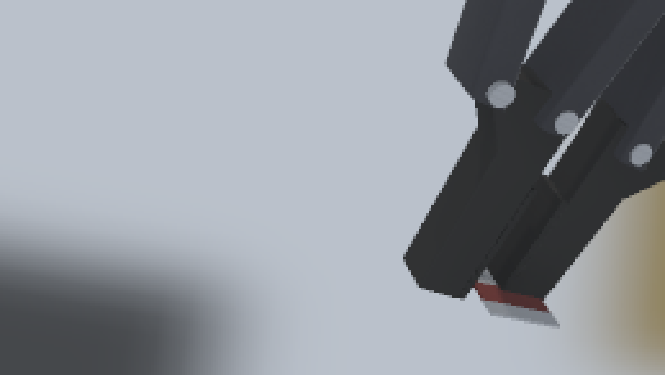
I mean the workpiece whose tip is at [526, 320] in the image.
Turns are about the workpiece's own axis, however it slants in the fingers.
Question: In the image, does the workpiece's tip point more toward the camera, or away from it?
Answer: Toward
